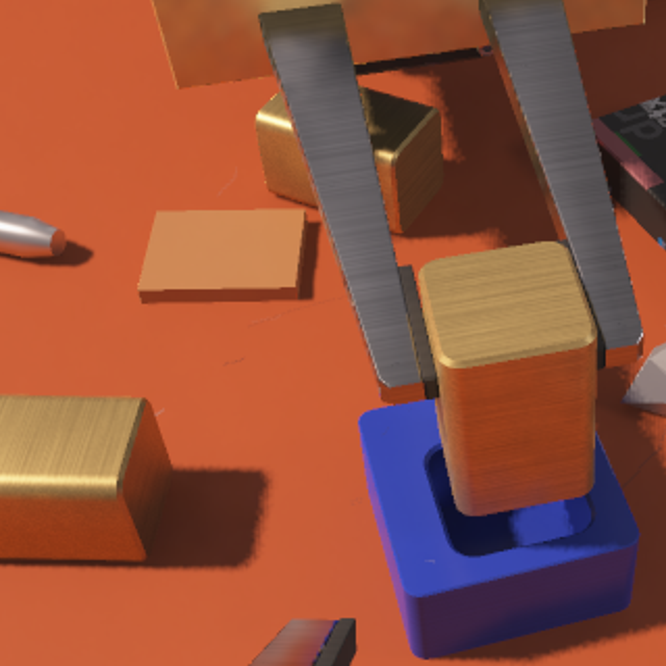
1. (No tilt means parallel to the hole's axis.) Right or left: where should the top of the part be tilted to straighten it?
right
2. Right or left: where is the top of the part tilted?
left
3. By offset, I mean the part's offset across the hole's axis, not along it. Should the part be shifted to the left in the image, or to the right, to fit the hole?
It should be shifted to the left.
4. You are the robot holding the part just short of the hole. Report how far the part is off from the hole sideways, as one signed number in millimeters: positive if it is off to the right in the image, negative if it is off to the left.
+1.2 mm
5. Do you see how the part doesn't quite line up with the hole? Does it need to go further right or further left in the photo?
It needs to go further left.
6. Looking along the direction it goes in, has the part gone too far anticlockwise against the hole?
No
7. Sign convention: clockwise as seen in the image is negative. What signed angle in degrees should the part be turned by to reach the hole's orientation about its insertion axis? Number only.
4
